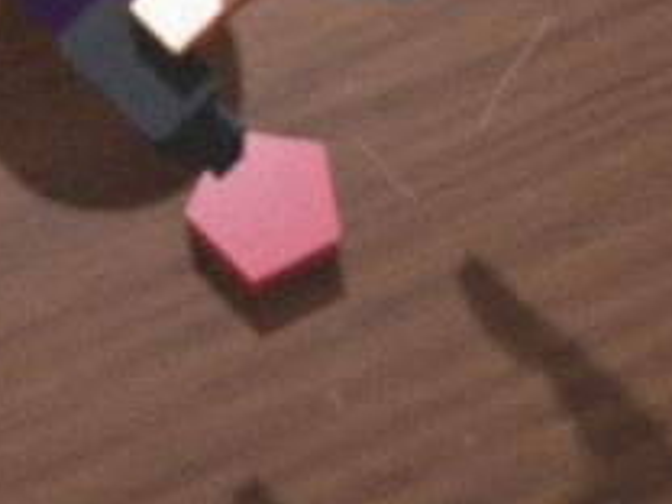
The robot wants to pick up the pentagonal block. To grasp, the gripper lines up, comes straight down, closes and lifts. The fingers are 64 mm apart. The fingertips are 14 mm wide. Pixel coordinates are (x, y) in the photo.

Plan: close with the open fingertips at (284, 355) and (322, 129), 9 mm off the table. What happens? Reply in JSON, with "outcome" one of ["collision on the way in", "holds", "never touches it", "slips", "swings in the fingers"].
{"outcome": "holds"}
